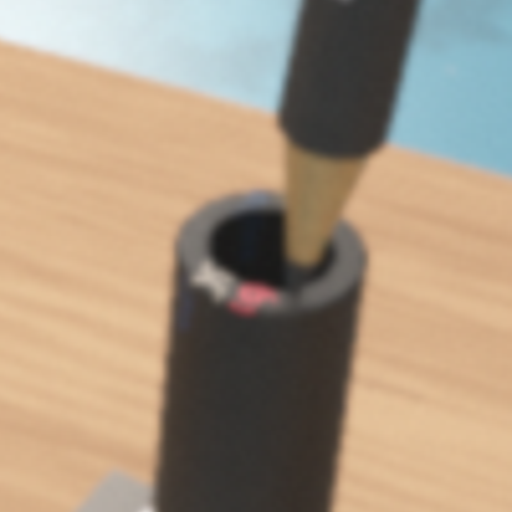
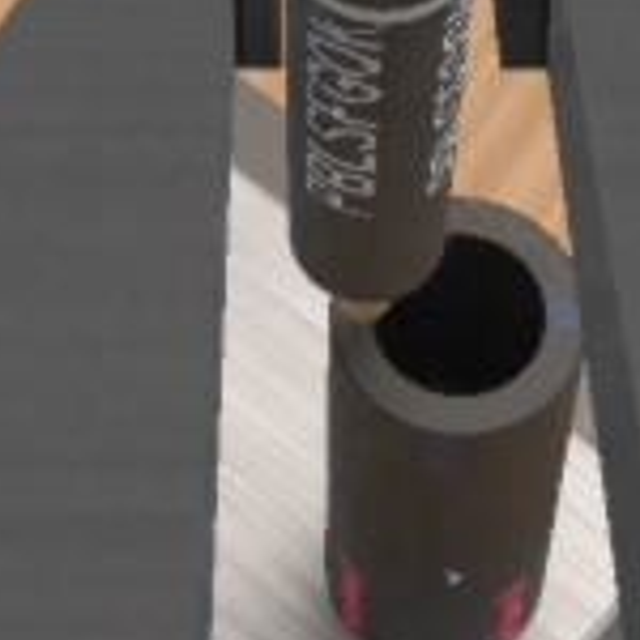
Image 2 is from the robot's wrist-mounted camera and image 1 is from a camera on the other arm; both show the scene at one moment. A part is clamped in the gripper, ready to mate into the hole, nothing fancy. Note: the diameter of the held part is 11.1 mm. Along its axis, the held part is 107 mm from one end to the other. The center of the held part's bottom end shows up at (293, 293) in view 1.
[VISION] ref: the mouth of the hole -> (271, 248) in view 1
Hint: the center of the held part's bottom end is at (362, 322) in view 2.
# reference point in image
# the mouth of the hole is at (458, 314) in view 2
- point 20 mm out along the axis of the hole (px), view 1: (289, 94)
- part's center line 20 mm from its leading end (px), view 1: (329, 137)
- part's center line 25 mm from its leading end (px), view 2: (367, 210)
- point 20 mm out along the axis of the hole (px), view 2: (469, 203)
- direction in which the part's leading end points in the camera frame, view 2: [0.00, 0.45, 0.90]
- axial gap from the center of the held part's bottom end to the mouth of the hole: 0 mm
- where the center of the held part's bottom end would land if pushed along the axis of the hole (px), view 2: (361, 323)
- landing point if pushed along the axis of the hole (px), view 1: (293, 294)
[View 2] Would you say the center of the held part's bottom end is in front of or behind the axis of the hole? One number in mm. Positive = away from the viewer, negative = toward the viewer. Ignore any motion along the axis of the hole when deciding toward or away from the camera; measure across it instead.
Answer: -1
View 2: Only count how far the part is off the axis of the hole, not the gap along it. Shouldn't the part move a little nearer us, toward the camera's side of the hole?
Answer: No
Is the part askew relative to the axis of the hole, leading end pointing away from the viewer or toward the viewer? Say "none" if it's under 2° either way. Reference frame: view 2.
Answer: away
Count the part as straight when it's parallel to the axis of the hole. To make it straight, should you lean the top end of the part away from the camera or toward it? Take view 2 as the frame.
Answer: away
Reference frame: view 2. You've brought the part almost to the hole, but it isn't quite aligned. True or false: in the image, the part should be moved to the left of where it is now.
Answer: False
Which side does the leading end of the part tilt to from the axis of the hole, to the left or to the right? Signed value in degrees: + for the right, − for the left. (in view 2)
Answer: -0.5
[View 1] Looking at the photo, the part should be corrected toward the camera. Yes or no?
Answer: No
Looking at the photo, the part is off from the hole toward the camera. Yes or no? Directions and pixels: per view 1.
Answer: Yes
